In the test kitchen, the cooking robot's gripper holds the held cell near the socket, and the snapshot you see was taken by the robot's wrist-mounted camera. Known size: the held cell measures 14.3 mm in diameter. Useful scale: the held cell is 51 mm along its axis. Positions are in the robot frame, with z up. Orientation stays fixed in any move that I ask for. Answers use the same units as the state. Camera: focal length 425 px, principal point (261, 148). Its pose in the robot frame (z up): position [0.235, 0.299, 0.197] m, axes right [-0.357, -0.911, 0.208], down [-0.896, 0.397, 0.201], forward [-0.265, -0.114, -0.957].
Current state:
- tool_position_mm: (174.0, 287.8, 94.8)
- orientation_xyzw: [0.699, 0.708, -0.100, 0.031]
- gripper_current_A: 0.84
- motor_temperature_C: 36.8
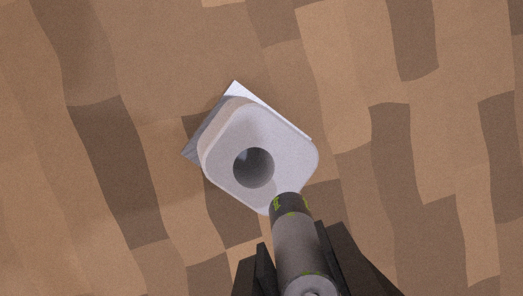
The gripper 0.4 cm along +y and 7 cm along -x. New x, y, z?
(104.0, 291.8, 94.8)

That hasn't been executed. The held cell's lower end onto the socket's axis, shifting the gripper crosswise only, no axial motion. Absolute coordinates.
(185.3, 291.4, 94.8)
